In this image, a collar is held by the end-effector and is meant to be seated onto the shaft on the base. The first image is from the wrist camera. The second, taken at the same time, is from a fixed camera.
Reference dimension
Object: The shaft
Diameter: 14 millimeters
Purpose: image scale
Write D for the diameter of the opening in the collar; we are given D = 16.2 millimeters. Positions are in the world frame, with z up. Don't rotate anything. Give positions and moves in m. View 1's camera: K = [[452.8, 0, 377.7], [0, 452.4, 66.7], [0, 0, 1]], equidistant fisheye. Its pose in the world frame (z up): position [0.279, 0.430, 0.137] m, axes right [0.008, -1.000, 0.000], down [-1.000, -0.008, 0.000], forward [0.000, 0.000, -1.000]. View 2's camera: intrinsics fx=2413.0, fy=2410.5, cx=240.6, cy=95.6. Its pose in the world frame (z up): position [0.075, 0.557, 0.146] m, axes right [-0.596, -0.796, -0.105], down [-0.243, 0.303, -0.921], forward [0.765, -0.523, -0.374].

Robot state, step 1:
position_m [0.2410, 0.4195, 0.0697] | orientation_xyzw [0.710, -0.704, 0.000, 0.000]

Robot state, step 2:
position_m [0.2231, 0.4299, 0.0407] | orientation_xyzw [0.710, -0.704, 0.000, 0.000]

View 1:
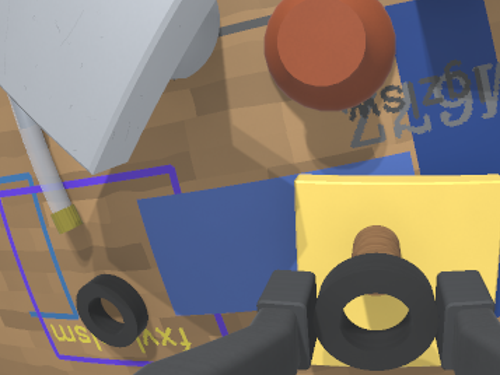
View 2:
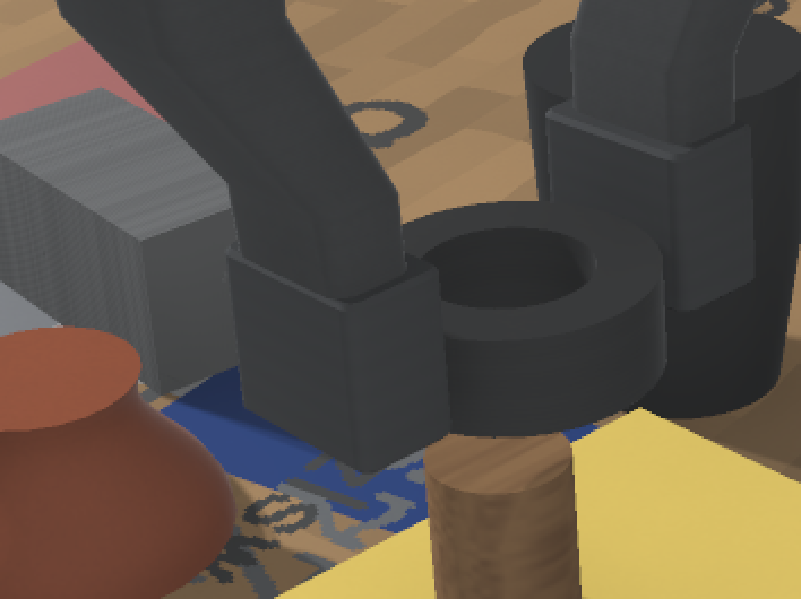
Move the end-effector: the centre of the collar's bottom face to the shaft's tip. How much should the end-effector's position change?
[0.0030, 0.0001, -0.0110]
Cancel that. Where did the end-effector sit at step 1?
[0.2410, 0.4195, 0.0697]
